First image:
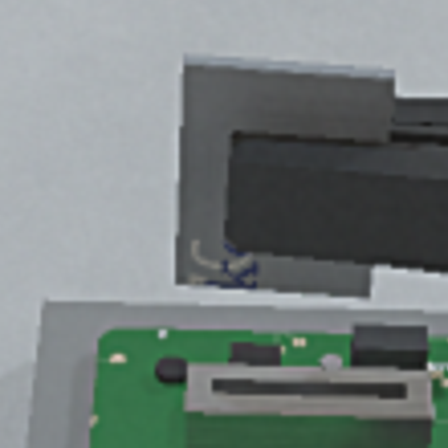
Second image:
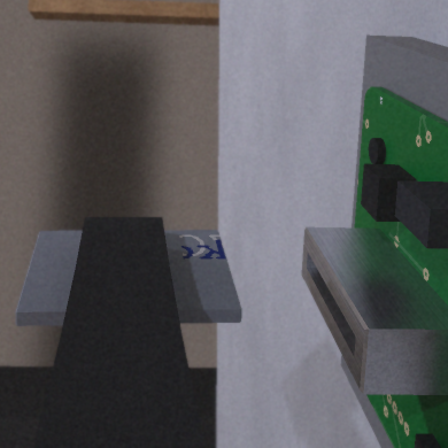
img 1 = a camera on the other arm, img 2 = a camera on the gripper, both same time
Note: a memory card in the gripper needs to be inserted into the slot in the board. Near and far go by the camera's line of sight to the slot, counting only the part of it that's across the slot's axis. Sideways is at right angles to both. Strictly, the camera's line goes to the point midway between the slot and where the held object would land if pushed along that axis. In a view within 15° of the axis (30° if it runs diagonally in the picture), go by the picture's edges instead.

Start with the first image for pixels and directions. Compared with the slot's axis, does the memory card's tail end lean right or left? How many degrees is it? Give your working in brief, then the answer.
Leading end at (272, 287)
30 mm back along its center line: (288, 80)
If it were straight, that would be at (282, 78)
The difference has a component of 5.9 px right
At about 8.83 px/mm, that's 5.9 / 8.83 = 0.7 mm
Its tail end leans asin(0.7 / 30) = 1° that way, so its leading end points left
Answer: 1° right

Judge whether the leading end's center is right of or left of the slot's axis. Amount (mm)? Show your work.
Leading end at (272, 287), slot at (309, 388)
Gap along the axis ≈ 14.9 mm
Pushed straight in, it lands at (267, 380)
Its miss has a component of 41.9 px left
Scale that way ≈ 7.88 px/mm
Offset = 41.9 / 7.88 = 5.3 mm
Answer: 5.3 mm left

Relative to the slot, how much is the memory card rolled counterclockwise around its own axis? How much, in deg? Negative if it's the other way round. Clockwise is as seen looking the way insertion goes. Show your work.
Across its leading end, its midline runs from (174, 280) to (370, 294)
Matched to the slot, that would run from (174, 283) to (370, 292)
So it's rolled about 3° clockwise
Answer: -3

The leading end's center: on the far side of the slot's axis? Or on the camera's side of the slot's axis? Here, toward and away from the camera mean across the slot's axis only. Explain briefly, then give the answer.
The first image: leading end at (272, 287), slot at (309, 388)
The second image: leading end at (228, 270), slot at (327, 297)
Let g be the gap along the axis, d the offset away from the first image's camera, and s the offset to the right in the first image
s ≈ -5.3 mm
In the first image it looks 12.0 mm out along the axis: 0.76 g + 0.65 d + 0.01 s = 12.0
In the second image it looks 15.3 mm out along the axis: 0.96 g - 0.15 d - 0.24 s = 15.3
Solving: g = 14.8 mm, d = 1.2 mm
Answer: far side
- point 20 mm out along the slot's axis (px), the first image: (317, 262)
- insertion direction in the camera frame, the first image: [-0.02, 0.72, 0.70]
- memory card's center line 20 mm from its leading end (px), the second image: (104, 272)
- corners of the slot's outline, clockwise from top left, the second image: (307, 251), (355, 336), (354, 357), (306, 267)
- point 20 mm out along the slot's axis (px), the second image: (199, 296)
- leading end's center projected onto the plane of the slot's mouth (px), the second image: (319, 272)
